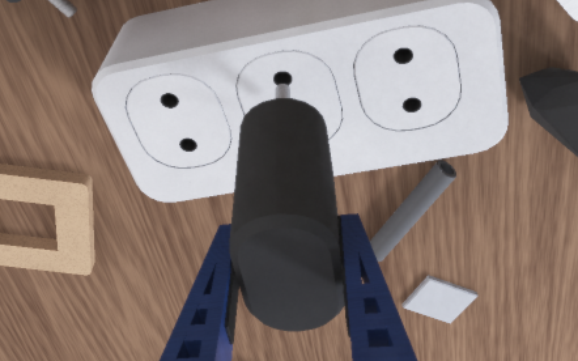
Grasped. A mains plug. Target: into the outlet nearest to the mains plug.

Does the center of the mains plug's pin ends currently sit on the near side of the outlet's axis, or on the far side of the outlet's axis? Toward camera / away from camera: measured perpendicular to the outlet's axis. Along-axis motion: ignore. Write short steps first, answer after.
Tip at (287, 113), outlet at (289, 102)
Gap along the axis ≈ 9.9 mm
Pushed straight in, it lands at (287, 93)
Its miss has a component of 9.3 px to the near side
Scale that way ≈ 2.54 px/mm
Offset = 9.3 / 2.54 = 3.7 mm
=> near side

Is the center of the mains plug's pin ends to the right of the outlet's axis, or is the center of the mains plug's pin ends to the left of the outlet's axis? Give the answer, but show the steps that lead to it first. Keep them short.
Tip at (287, 113), outlet at (289, 102)
Gap along the axis ≈ 9.9 mm
Pushed straight in, it lands at (287, 93)
Its miss has a component of 2.2 px left
Scale that way ≈ 3.14 px/mm
Offset = 2.2 / 3.14 = 0.7 mm
=> left

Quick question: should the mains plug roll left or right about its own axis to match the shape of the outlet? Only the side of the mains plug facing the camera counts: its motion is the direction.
left

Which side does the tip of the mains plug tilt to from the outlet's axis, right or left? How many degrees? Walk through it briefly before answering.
Tip at (287, 113)
50 mm back along its center line: (289, 259)
If it were straight, that would be at (284, 254)
The difference has a component of 5.4 px right
At about 4.46 px/mm, that's 5.4 / 4.46 = 1.2 mm
Its tail end leans asin(1.2 / 50) = 1° that way, so its tip points left
=> 1 degree left

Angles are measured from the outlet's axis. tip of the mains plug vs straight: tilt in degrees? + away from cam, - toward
-2°

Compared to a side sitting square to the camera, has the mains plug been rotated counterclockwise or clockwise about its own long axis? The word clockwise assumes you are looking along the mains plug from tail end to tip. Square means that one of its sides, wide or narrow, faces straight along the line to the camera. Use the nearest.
counterclockwise
